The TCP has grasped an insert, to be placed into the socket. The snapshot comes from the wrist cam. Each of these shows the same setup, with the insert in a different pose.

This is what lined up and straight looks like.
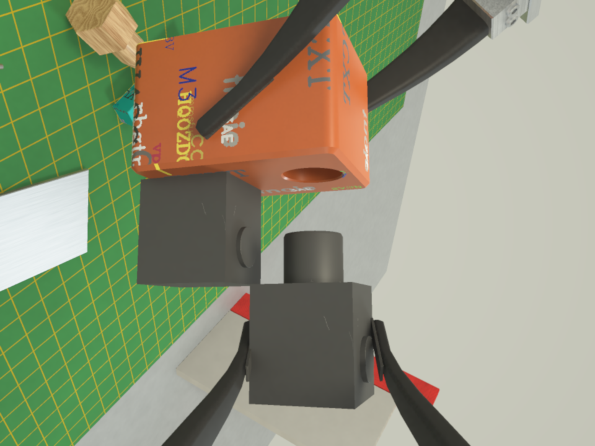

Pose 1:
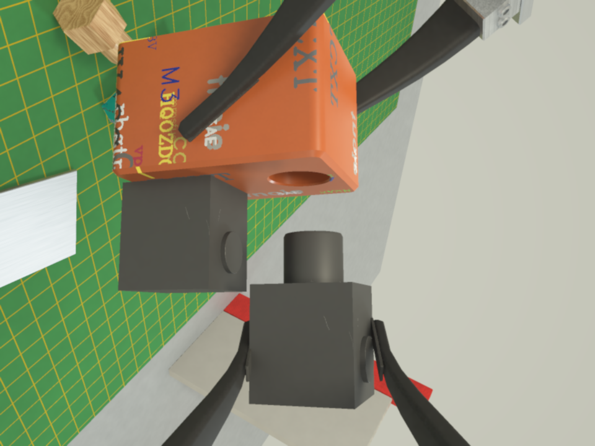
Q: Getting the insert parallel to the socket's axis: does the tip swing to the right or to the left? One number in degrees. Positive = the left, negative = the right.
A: 0

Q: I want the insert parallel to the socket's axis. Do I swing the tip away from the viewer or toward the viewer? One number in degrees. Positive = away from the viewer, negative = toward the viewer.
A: 0

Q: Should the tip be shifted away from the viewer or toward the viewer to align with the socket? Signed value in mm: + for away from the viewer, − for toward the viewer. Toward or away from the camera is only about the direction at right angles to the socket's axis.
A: -4

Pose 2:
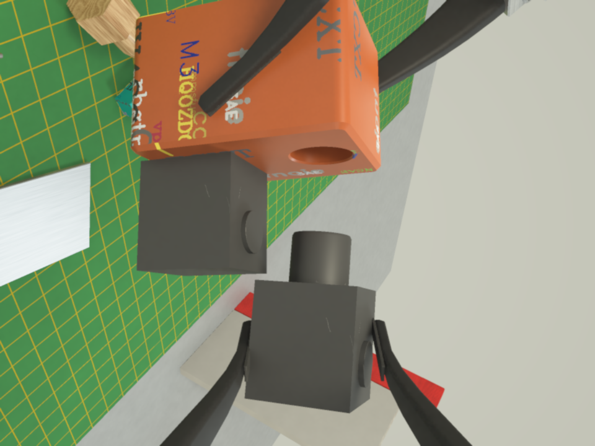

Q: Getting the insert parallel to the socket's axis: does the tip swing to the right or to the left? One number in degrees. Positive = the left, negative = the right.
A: +5

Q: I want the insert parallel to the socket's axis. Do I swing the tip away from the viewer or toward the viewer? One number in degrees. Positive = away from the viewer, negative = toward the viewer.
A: +1

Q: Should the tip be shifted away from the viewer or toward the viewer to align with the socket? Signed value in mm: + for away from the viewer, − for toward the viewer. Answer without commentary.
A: -9

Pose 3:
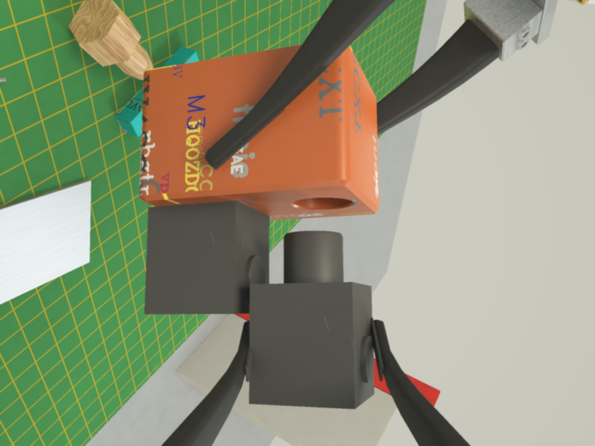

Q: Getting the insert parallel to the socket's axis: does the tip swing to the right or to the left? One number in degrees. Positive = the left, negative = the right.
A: 0

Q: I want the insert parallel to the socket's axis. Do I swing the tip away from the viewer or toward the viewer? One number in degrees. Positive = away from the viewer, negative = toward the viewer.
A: 0

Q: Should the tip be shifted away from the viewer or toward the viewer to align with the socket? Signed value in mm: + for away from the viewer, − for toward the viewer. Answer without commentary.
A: -1

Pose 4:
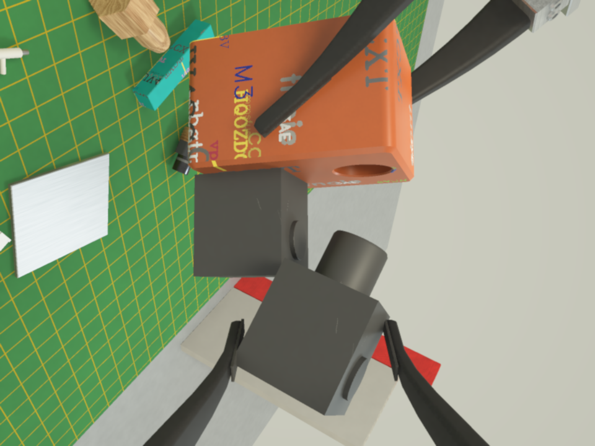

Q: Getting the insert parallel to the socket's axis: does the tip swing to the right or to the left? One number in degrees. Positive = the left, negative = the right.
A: +26

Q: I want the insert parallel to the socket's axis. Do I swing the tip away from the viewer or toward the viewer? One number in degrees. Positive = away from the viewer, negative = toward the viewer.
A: -8

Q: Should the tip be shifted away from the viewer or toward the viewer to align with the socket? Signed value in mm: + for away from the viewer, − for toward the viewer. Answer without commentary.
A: +5

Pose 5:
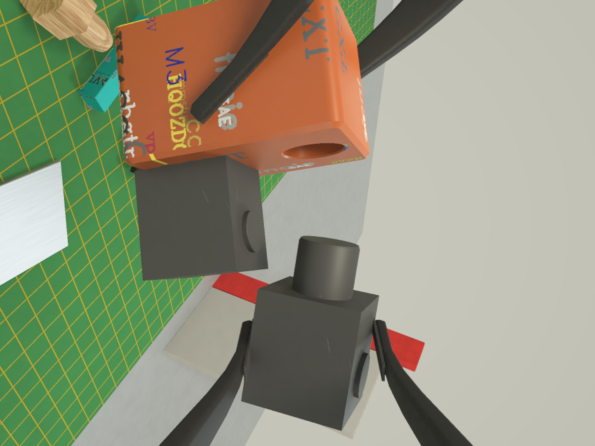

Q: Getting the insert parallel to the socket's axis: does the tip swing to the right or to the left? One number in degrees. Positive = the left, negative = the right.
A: +15

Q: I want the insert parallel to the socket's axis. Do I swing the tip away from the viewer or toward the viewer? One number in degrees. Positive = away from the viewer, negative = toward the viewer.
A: +10

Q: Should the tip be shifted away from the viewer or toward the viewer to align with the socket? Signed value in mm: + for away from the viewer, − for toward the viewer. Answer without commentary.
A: +1

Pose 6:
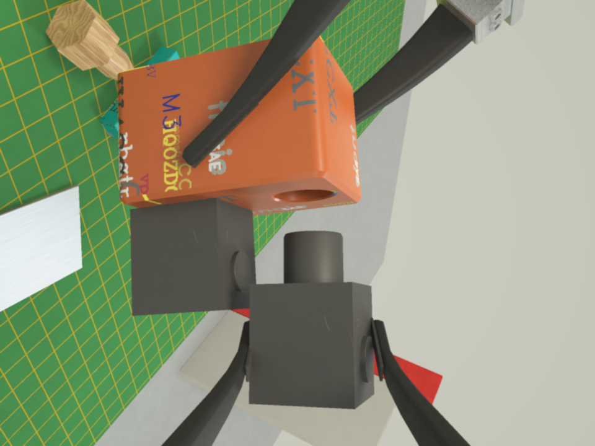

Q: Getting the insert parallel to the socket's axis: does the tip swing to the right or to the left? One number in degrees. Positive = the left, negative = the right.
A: +3

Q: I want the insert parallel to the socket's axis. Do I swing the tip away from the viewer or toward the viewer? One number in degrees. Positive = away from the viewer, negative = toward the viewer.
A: -1

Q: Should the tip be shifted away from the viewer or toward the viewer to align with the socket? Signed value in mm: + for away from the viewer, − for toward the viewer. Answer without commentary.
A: -1

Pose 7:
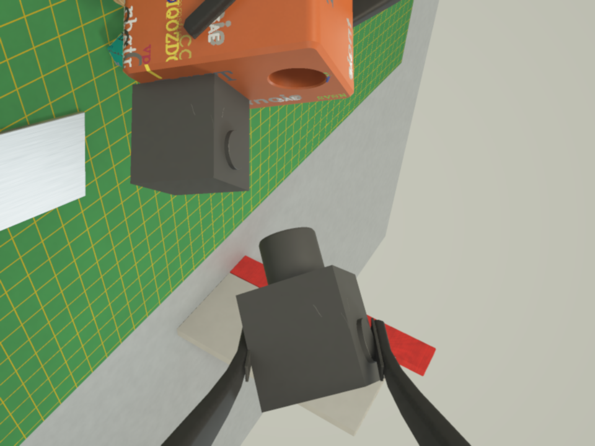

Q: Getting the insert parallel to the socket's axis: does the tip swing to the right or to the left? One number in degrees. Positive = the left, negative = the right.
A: -14

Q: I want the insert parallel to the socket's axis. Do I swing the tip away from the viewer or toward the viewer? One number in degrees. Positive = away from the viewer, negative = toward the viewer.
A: -11

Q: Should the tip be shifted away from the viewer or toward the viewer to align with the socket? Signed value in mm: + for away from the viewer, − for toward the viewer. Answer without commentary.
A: +2
